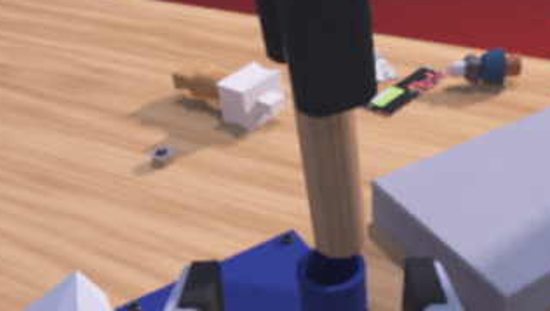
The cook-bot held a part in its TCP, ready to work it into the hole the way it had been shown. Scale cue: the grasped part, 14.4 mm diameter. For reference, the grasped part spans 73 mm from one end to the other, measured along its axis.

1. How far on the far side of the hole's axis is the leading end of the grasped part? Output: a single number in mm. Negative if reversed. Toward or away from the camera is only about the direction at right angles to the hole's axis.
2.0

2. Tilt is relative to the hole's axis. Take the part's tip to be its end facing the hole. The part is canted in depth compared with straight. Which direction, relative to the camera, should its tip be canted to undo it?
Away from the camera

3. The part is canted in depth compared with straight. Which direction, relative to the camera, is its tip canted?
Toward the camera

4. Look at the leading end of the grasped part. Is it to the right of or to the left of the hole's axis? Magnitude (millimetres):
3.5 mm right

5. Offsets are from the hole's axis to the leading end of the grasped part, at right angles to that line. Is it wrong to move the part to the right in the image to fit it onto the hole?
Yes

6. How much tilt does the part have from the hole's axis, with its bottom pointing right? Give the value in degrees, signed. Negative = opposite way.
3

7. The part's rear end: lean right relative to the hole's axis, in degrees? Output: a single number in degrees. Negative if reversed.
-3
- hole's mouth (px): (330, 265)
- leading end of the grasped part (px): (342, 247)
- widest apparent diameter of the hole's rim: 57 px
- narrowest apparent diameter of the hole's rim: 39 px
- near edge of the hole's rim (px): (332, 286)
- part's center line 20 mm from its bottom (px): (333, 180)
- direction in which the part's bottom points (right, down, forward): [0.11, 0.86, 0.49]
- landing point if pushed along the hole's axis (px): (343, 259)
